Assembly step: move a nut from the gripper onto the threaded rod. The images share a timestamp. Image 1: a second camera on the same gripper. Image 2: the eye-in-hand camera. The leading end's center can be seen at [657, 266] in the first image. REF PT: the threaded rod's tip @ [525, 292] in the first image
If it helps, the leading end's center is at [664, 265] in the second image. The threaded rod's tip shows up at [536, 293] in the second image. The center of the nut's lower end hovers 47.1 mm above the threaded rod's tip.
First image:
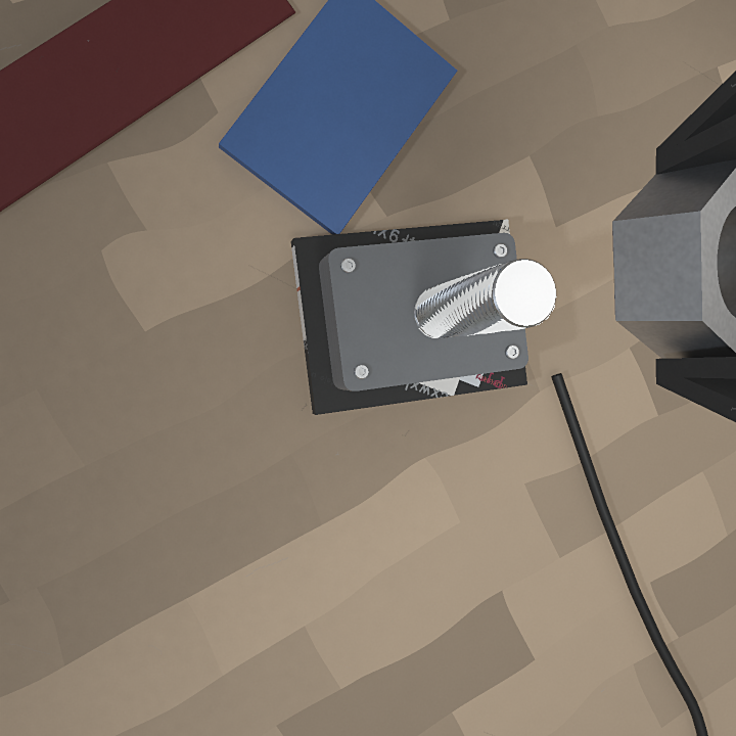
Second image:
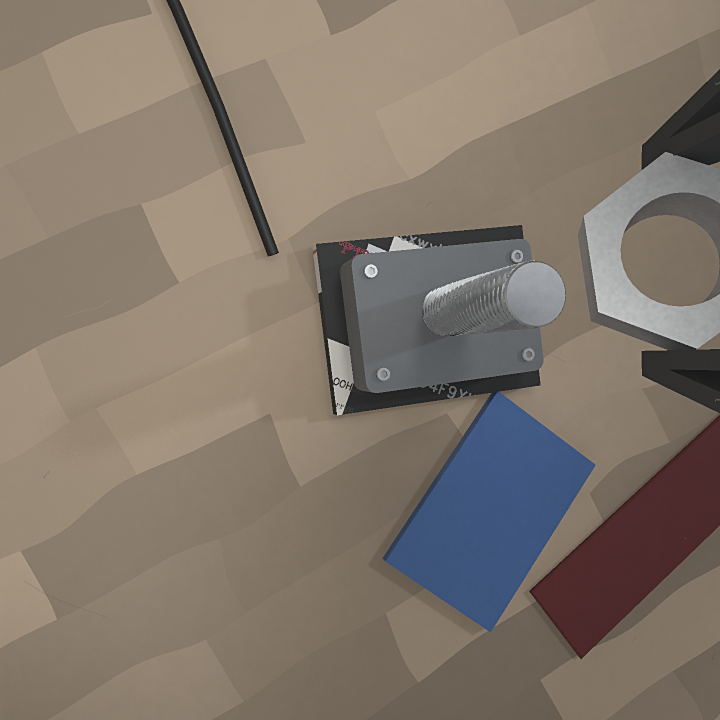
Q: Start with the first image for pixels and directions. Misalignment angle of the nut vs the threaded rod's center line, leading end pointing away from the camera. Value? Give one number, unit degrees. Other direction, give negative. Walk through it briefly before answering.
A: If it were straight, the nut would be seen about 35° from end-on
It's seen about 60° from end-on
Its back end leans 60 - 35 = 25° away from the camera, so its leading end points towards the camera
Final answer: -25
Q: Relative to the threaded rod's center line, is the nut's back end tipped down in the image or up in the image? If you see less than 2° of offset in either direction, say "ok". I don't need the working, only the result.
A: Down
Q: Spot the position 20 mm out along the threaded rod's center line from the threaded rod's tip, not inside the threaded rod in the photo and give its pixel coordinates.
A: [570, 282]
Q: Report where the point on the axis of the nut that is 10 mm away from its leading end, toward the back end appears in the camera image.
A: [720, 263]
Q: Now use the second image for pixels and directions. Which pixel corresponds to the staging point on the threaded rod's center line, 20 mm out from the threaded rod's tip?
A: [582, 285]
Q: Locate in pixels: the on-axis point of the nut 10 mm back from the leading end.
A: [676, 253]
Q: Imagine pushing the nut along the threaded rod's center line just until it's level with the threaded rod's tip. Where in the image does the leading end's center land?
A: [533, 291]
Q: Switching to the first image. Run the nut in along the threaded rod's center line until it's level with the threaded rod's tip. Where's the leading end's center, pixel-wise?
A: [529, 295]
